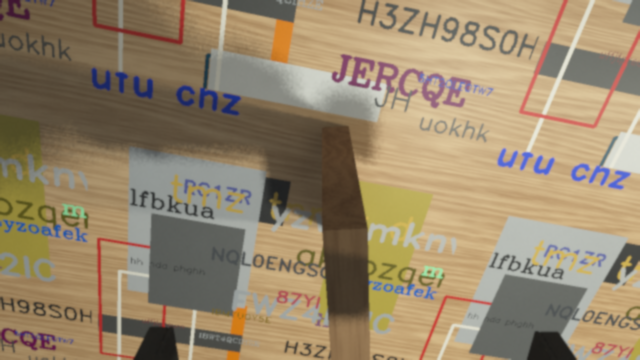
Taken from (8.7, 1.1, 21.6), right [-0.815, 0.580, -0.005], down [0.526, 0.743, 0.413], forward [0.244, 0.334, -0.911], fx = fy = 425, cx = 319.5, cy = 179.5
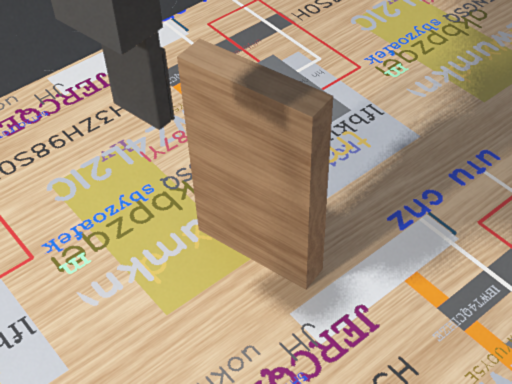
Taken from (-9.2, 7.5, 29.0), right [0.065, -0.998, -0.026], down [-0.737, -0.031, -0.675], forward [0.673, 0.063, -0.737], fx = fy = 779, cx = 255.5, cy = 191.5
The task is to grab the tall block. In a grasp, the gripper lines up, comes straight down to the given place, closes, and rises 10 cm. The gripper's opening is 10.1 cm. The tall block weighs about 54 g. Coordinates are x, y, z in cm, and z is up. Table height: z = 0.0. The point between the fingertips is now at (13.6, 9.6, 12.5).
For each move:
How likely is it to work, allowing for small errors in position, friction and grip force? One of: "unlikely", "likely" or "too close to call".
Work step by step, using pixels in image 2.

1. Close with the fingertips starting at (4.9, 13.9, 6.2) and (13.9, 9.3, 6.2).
Open fingertips: (113, 333) and (262, 152)
Their height above the table: 6.2 cm
Way in: a finger hits the tall block at (238, 62).
Answer: unlikely
